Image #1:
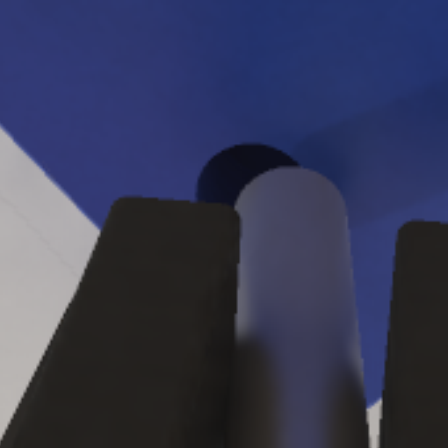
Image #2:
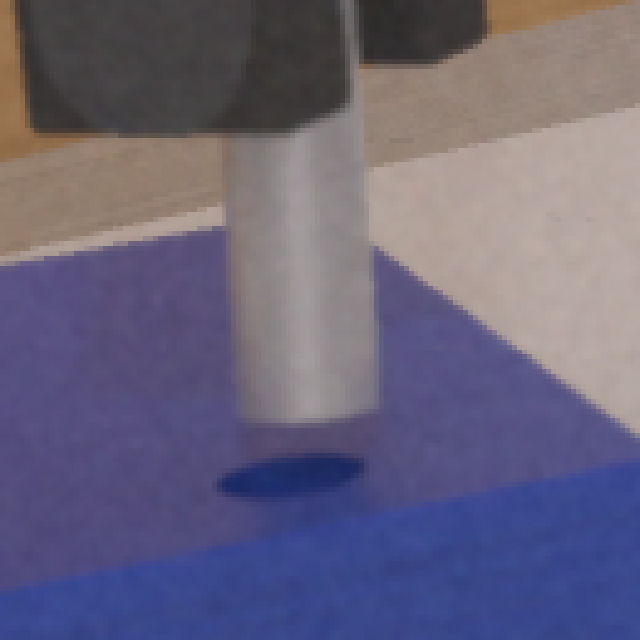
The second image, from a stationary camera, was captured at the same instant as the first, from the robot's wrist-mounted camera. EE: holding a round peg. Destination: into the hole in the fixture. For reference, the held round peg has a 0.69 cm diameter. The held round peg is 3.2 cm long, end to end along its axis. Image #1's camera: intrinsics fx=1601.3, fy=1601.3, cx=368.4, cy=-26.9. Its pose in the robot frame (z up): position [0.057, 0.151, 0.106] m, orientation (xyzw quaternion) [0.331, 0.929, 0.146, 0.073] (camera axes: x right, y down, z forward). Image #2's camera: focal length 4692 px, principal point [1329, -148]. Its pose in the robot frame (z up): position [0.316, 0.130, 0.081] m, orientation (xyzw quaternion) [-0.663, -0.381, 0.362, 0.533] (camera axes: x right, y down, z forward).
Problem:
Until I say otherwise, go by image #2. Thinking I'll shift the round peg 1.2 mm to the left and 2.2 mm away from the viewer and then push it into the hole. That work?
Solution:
No. That move goes the wrong way. Tilt the round peg's rear end 3° to the left and 5° toward the viewer, pivoting on its leading end. Shift the round peg 1.2 mm to the left and 2.2 mm toward the viewer. Then slide it straight in.
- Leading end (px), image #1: [290, 218]
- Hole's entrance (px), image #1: [253, 196]
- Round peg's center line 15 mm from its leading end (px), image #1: [294, 353]
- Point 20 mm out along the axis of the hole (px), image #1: [211, 375]
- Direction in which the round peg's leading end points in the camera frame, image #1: [-0.06, -0.33, 0.94]
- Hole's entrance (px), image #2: [291, 475]
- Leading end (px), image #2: [309, 408]
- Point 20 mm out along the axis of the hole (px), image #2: [244, 77]
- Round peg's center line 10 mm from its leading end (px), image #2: [296, 207]
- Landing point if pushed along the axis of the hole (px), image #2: [315, 460]
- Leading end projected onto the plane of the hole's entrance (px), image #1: [293, 198]
